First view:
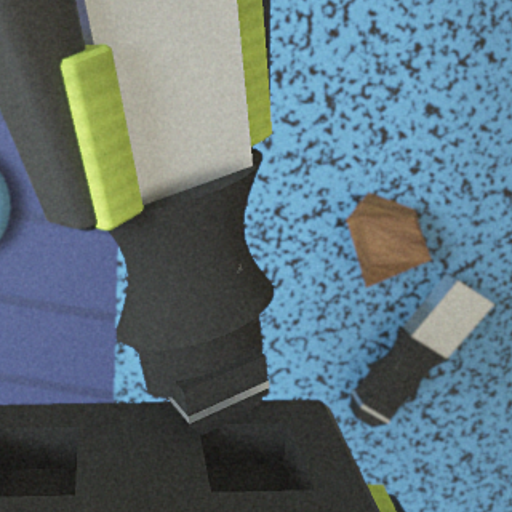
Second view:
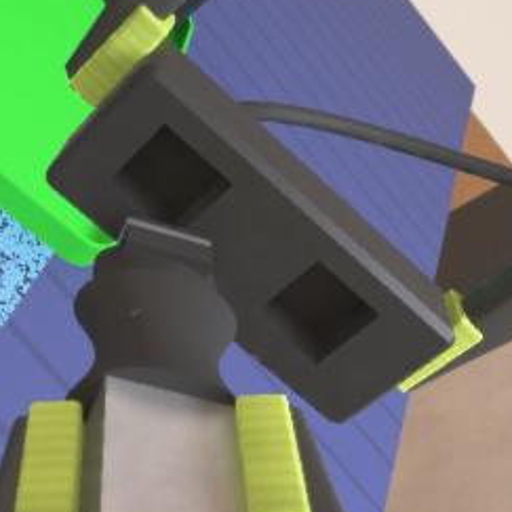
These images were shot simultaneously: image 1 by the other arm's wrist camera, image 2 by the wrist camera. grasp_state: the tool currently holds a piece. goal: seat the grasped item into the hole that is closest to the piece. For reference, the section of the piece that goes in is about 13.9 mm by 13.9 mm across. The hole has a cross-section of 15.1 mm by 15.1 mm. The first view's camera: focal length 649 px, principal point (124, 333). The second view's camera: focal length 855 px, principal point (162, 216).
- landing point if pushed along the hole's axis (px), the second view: (155, 238)
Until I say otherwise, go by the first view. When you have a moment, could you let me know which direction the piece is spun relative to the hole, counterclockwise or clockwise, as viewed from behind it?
Counterclockwise
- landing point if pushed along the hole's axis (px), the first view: (211, 418)
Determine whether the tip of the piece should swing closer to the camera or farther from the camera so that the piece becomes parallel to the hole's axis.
closer
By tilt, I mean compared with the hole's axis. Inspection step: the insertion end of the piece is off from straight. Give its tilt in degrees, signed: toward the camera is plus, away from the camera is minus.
-4.0°
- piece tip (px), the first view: (212, 409)
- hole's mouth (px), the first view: (252, 455)
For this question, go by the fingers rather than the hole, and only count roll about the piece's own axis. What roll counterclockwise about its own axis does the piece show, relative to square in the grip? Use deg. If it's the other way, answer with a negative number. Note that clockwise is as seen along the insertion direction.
-20.9
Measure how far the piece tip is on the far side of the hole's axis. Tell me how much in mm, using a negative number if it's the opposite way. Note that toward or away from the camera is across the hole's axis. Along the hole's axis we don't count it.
7.6
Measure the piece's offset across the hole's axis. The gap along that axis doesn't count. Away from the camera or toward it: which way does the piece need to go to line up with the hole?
toward
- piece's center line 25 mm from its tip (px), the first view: (190, 278)
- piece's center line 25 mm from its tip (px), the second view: (156, 341)
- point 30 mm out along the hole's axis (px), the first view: (276, 281)
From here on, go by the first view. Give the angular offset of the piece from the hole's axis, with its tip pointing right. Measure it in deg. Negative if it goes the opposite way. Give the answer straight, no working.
10.8
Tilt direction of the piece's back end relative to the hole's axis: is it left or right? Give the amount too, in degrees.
10.8° left
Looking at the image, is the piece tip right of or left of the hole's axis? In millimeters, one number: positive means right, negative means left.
-7.1
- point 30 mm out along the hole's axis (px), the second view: (138, 274)
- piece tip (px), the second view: (153, 243)
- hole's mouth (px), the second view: (168, 184)
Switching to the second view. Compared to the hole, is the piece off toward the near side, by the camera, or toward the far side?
Toward the far side, 10.4 mm.
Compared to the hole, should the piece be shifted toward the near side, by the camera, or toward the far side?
Toward the near side, 10.4 mm.
